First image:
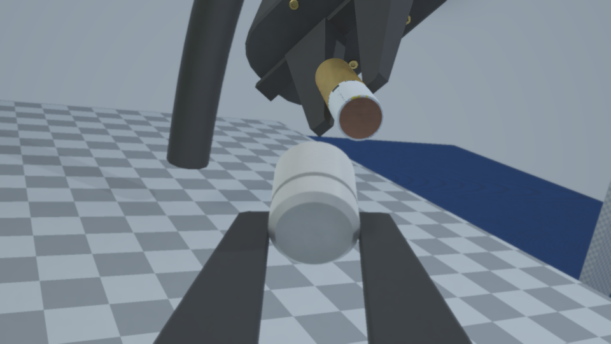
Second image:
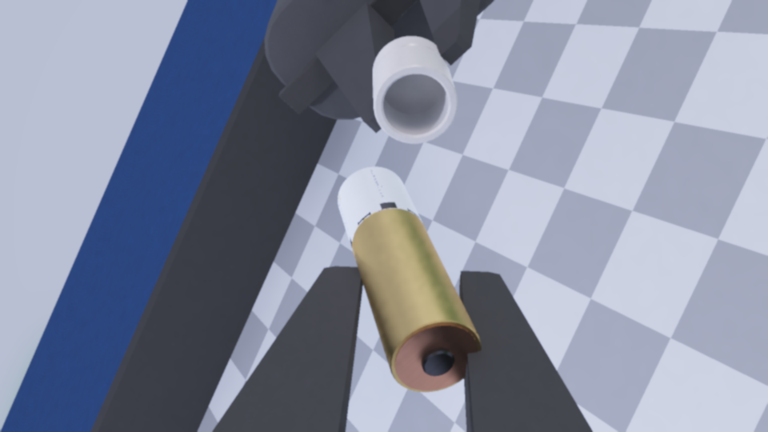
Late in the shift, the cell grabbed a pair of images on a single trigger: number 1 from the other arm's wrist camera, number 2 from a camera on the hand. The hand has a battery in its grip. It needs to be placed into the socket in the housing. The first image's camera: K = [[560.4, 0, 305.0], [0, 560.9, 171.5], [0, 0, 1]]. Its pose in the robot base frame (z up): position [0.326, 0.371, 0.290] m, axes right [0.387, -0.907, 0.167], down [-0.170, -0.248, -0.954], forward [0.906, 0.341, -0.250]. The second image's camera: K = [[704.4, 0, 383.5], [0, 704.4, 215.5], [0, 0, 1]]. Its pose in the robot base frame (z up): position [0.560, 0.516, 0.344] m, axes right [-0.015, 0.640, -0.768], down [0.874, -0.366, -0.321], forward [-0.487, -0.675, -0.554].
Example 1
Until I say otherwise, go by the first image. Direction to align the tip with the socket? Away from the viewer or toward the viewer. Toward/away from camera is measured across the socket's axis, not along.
away

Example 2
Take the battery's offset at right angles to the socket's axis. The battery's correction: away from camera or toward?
Away from the camera.

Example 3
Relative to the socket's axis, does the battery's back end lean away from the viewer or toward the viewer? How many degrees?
7 degrees away

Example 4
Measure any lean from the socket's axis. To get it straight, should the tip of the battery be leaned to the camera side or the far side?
Lean it 7° to the far side.

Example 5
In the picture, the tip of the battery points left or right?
right

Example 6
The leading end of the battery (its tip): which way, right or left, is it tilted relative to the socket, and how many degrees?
Right, 8°

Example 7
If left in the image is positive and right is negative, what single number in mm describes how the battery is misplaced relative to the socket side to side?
-13.7 mm

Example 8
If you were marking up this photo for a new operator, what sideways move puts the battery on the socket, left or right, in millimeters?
Left, 13.7 mm
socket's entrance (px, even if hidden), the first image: [314, 175]
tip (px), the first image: [360, 118]
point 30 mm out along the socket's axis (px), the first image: [314, 122]
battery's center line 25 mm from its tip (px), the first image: [345, 95]
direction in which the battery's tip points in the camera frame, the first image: [0.11, 0.40, -0.91]
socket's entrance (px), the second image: [415, 105]
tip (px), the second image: [371, 196]
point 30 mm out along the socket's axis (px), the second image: [425, 163]
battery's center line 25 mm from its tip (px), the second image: [398, 264]
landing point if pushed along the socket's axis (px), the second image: [369, 137]
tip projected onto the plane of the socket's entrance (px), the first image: [368, 169]

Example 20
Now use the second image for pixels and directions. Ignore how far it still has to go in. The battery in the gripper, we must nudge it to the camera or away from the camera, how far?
To the camera, 7.0 mm.

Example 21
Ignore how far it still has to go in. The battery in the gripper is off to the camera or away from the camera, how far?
Away from the camera, 7.0 mm.
